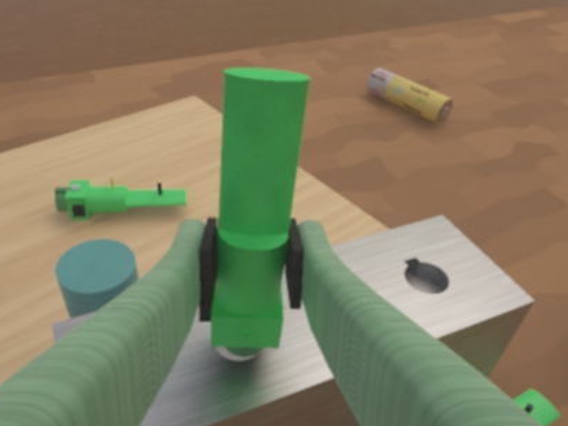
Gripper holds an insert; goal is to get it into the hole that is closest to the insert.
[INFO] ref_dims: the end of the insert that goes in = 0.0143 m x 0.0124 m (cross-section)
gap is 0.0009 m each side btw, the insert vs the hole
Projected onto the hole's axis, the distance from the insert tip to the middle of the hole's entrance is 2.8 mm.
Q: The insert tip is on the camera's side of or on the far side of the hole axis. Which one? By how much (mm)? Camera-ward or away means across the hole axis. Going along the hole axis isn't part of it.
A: Camera's side, 2.0 mm
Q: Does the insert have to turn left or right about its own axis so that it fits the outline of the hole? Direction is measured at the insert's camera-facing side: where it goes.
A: Right
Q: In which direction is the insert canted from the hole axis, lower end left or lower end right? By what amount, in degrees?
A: Left, 2 degrees
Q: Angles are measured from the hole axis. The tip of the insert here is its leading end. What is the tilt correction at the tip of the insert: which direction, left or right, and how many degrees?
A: Right, 2°
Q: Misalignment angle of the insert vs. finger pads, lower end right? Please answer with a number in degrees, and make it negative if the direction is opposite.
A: -3
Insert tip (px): [243, 338]
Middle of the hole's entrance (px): [239, 338]
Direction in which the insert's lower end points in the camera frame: [-0.09, 0.74, 0.66]
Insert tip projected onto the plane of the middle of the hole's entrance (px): [243, 345]
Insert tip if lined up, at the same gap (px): [239, 332]
